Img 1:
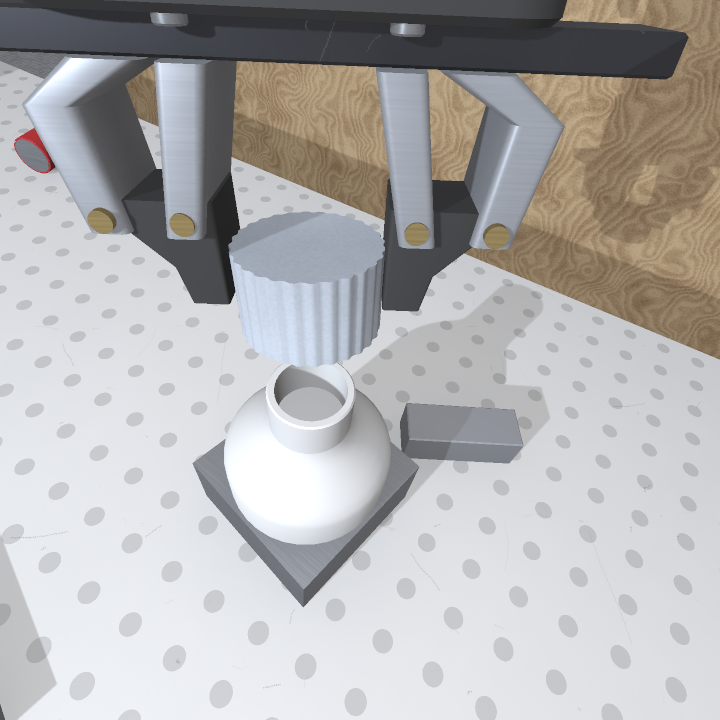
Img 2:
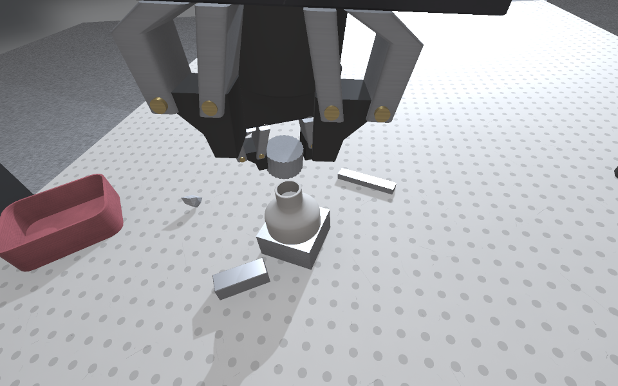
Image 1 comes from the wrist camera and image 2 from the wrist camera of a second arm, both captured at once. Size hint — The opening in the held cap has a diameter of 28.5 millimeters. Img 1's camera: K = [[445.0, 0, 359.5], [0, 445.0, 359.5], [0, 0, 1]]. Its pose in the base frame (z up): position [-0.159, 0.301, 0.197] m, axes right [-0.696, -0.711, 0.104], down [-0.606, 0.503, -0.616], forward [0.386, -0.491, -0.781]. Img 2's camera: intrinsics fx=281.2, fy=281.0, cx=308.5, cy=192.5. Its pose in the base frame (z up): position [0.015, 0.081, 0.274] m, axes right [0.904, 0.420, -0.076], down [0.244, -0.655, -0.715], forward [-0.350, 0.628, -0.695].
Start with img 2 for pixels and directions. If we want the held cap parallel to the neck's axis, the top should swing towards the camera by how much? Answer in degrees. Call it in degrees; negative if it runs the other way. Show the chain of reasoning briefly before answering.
Leading end at (284,165)
20 mm back along its center line: (283,149)
If it were straight, that would be at (281,147)
The difference has a component of 2.2 px towards the camera
At about 0.66 px/mm, that's 2.2 / 0.66 = 3.3 mm
Its top leans asin(3.3 / 20) = 9° that way, so its leading end points away from the camera
So: -9
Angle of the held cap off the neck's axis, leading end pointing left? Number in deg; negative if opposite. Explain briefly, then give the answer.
Leading end at (284,165)
20 mm back along its center line: (283,149)
If it were straight, that would be at (281,147)
The difference has a component of 2.3 px right
At about 1.16 px/mm, that's 2.3 / 1.16 = 2.0 mm
Its top leans asin(2.0 / 20) = 6° that way, so its leading end points left
So: 6
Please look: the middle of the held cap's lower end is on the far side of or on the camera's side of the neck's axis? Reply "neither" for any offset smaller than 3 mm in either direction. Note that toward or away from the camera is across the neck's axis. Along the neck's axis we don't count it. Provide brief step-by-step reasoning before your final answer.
Img 2: leading end at (284,165), neck at (287,188)
Img 1: leading end at (311,321), neck at (311,389)
Let g be the gap along the axis, d the offset away from img 2's camera, and s the offset to the right in img 2
s ≈ 0.5 mm
In img 2 it looks 21.7 mm out along the axis: 0.74 g + 0.68 d = 21.7
In img 1 it looks 16.8 mm out along the axis: 0.56 g - 0.8 d + 0.19 s = 16.8
Solving: g = 29.5 mm, d = -0.2 mm
So: neither
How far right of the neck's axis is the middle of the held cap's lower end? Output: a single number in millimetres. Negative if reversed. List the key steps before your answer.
Leading end at (284,165), neck at (287,188)
Gap along the axis ≈ 29.5 mm
Pushed straight on, it lands at (288,188)
Its miss has a component of 0.5 px right
Scale that way ≈ 1.01 px/mm
Offset = 0.5 / 1.01 = 0.5 mm
So: 0.5
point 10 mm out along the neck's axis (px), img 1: (312,369)
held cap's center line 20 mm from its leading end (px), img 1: (308,247)
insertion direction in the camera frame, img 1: [-0.10, 0.62, 0.78]
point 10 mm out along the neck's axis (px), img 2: (286,180)
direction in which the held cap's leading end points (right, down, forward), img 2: [-0.05, 0.60, 0.79]
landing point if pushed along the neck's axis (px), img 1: (310,388)
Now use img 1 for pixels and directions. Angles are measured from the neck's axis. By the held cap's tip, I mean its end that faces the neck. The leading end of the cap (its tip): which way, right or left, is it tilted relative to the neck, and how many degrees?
Right, 3°
